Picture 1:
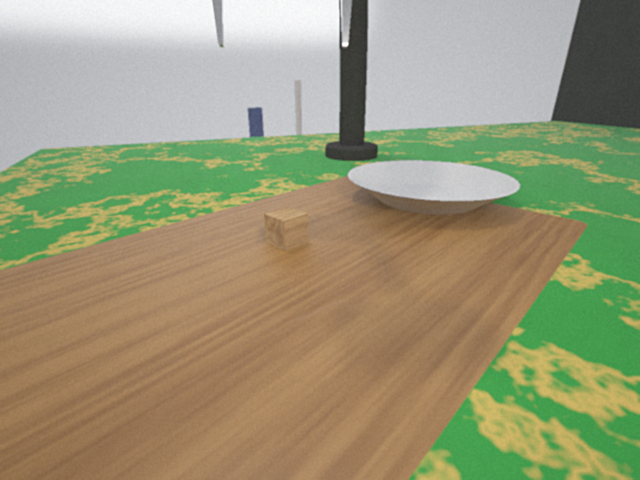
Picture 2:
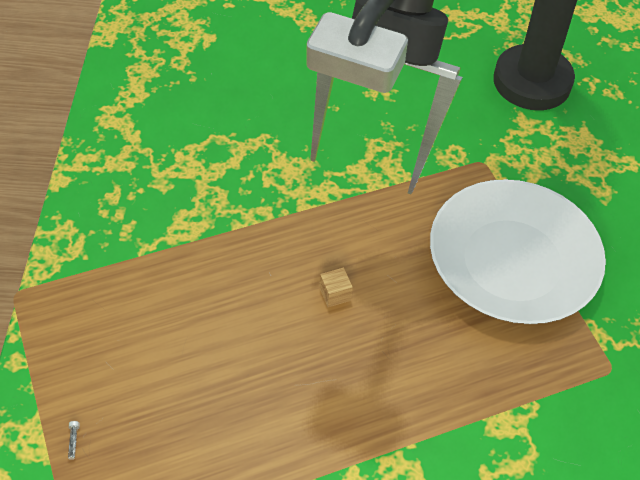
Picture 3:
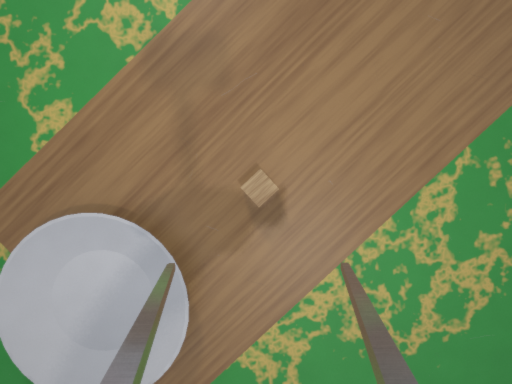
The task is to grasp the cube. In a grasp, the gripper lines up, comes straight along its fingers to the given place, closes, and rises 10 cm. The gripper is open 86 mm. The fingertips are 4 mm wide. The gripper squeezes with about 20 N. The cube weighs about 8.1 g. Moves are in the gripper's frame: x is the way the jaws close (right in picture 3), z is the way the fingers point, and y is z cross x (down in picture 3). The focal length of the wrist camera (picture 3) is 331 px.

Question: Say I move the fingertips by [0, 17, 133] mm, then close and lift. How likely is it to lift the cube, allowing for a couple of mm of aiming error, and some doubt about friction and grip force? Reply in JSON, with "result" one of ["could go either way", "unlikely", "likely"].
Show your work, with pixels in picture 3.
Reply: Open fingertips: [209, 182] and [305, 182]
Their height above the table: 11 mm
Way in: clear.
The fingers overlap it by 15 mm from their tips.
Width at the pads: 32 mm
Once gripped, the pads press on it head-on.
Weight: about 8.1 g
Center of mass: [259, 187]
The pads can hold that.
Answer: {"result": "likely"}

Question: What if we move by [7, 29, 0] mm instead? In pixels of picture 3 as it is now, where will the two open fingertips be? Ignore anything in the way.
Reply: [193, 305] and [347, 304]

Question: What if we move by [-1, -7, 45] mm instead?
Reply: [187, 209] and [323, 208]
